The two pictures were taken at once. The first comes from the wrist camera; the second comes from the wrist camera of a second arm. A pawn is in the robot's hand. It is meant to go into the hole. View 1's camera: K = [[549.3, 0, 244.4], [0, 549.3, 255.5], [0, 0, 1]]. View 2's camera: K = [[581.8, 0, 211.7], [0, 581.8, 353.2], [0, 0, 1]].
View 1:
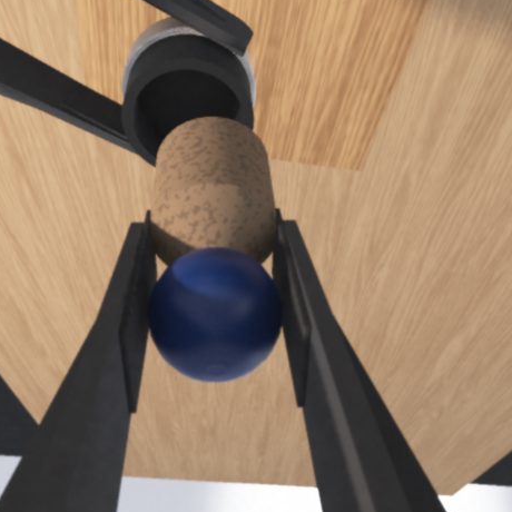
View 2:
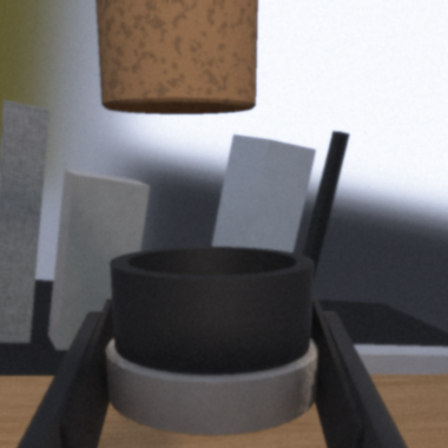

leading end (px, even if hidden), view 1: [212, 165]
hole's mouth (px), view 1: [188, 122]
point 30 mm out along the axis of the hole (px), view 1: [185, 193]
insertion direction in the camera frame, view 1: [-0.05, -0.69, 0.72]
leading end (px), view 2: [179, 109]
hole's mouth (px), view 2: [212, 260]
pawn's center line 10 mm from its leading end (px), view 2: [178, 40]
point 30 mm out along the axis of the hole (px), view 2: [211, 63]
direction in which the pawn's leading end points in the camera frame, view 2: [0.00, 0.95, 0.31]
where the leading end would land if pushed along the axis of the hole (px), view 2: [182, 256]
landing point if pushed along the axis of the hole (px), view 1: [211, 112]
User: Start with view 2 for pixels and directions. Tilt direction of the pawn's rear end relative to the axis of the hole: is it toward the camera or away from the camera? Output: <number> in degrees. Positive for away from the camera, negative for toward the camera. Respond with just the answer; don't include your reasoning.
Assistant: 0.0
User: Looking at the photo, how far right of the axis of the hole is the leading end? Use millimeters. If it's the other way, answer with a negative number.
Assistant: -5
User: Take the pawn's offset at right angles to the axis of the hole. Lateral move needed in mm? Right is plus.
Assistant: 5 mm
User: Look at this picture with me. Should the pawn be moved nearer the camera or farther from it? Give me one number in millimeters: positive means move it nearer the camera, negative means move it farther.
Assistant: +4 mm
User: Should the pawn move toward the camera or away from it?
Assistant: toward
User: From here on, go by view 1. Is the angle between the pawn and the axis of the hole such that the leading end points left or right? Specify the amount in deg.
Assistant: 0.0°
